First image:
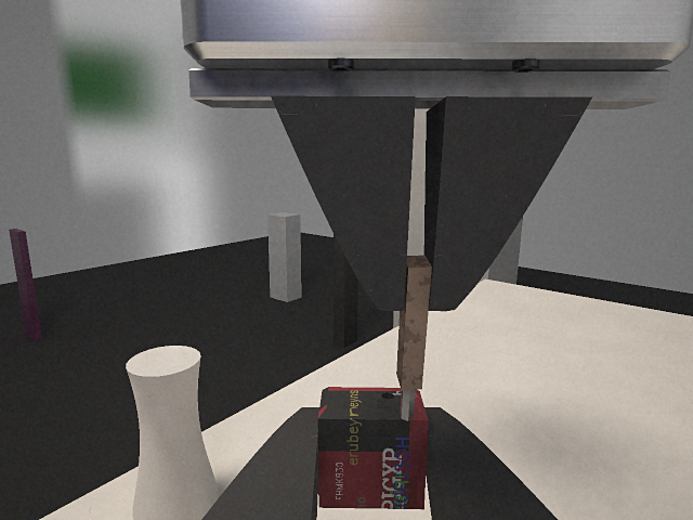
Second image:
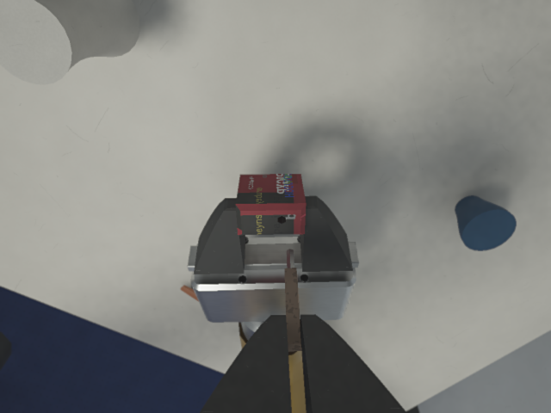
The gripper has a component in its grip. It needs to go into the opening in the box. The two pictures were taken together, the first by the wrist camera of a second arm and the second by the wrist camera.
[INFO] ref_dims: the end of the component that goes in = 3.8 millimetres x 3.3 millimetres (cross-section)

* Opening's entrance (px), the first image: [388, 395]
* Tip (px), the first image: [406, 416]
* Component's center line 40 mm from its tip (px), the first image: [415, 284]
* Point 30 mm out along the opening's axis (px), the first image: [390, 300]
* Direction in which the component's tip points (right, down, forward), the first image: [0.01, 0.91, 0.42]
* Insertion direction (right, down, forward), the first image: [-0.01, 0.98, 0.20]
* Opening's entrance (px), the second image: [281, 219]
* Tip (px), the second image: [290, 250]
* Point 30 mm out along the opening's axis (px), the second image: [284, 264]
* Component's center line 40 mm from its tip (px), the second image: [293, 332]
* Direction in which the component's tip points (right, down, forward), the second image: [-0.01, -0.71, 0.71]
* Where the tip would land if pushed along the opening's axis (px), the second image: [289, 247]
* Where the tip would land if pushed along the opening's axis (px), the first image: [406, 424]
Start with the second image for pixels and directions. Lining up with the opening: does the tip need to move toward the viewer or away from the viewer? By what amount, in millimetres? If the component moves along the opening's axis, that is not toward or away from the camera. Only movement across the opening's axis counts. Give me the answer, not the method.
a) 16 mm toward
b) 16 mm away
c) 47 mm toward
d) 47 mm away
a
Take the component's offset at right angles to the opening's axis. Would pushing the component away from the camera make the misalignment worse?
Yes
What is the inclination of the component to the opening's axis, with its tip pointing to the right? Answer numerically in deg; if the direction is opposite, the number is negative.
1.2
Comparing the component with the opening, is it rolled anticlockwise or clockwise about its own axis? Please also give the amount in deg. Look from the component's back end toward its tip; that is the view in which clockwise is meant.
Can't tell exactly from this view: somewhere between 11.0° clockwise and 23.0° anticlockwise. A closer look or another angle would help.
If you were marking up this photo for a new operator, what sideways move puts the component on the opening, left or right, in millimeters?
Left, 3 mm
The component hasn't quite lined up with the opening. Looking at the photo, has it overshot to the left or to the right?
It has overshot to the right.
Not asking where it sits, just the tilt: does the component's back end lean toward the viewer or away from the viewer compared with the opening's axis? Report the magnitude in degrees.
Away, 13.1°
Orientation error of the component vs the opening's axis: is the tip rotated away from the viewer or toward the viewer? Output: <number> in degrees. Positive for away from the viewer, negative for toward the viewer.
-13.1
